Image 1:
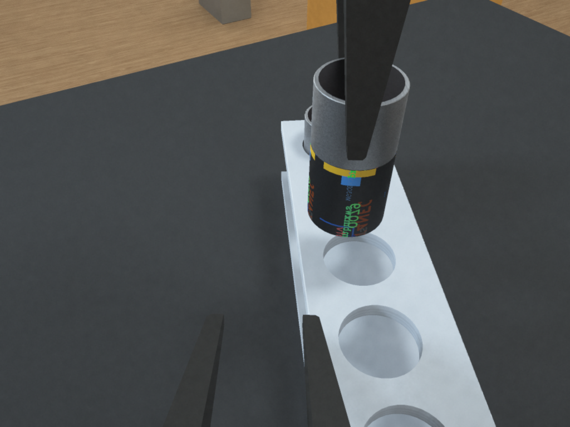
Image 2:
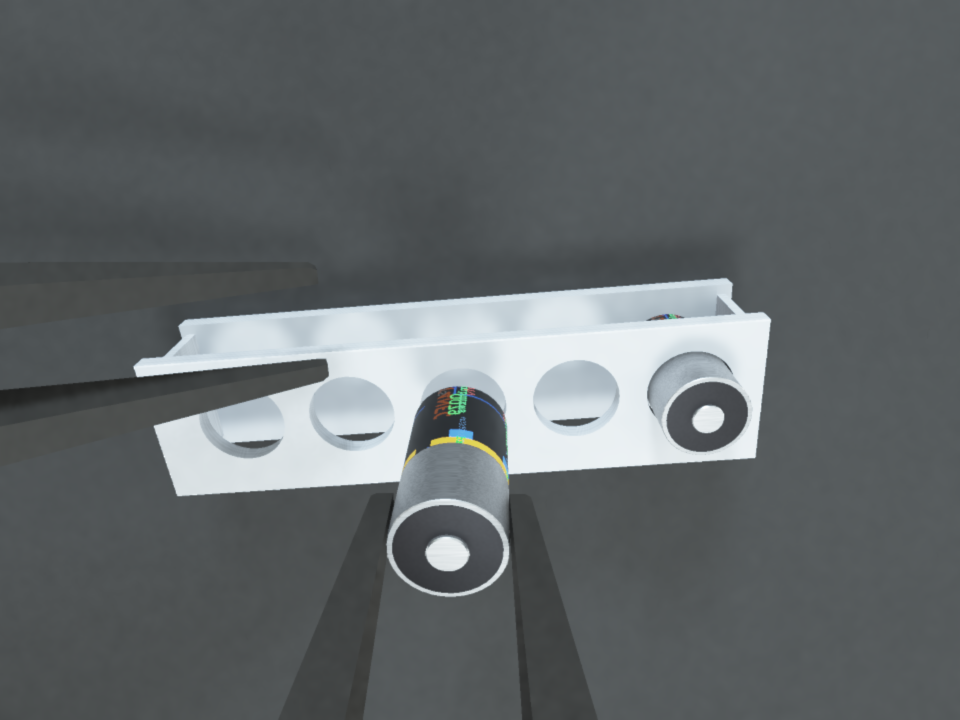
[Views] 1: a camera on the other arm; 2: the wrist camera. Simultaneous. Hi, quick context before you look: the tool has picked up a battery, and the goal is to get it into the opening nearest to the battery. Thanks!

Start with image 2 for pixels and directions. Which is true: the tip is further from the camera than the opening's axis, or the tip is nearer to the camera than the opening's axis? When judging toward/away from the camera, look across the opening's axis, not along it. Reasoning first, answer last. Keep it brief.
Image 2: tip at (460, 427), opening at (463, 407)
Image 1: tip at (345, 209), opening at (359, 256)
Let g be the gap along the axis, d the offset away from image 2's camera, and s the offset to the right in image 2
s ≈ -0.5 mm
In image 2 it looks 5.6 mm out along the axis: 0.49 g + 0.87 d = 5.6
In image 1 it looks 15.1 mm out along the axis: 0.66 g + 0.12 d + 0.74 s = 15.1
Solving: g = 24.8 mm, d = -7.5 mm
Final answer: nearer

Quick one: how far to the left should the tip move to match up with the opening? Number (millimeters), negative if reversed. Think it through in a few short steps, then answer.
Tip at (460, 427), opening at (463, 407)
Gap along the axis ≈ 24.7 mm
Pushed straight in, it lands at (462, 386)
Its miss has a component of 1.7 px to the left
Scale that way ≈ 3.19 px/mm
Offset = 1.7 / 3.19 = 0.5 mm
Final answer: -0.5

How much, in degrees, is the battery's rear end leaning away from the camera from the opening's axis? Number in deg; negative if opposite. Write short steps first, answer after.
If it were straight, the battery would be seen about 31° from end-on
It's seen about 31° from end-on
Its rear end leans 31 - 31 = 0°
Final answer: 0

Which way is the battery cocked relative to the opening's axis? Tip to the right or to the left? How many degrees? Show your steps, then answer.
Tip at (460, 427)
50 mm back along its center line: (447, 551)
If it were straight, that would be at (452, 550)
The difference has a component of 5.1 px to the left
At about 4.8 px/mm, that's 5.1 / 4.8 = 1.1 mm
Its rear end leans asin(1.1 / 50) = 1° that way, so its tip points to the right
Final answer: 1° right
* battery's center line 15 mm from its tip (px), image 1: (349, 176)
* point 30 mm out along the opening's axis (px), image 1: (368, 198)
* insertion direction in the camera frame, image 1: [0.00, 0.72, 0.70]
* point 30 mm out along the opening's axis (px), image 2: (460, 460)
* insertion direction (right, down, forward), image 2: [0.00, -0.42, 0.91]
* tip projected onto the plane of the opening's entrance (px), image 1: (339, 257)

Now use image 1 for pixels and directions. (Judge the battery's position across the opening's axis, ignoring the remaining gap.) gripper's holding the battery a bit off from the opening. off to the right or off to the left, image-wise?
to the left

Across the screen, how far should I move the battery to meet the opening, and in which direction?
7.2 mm to the right
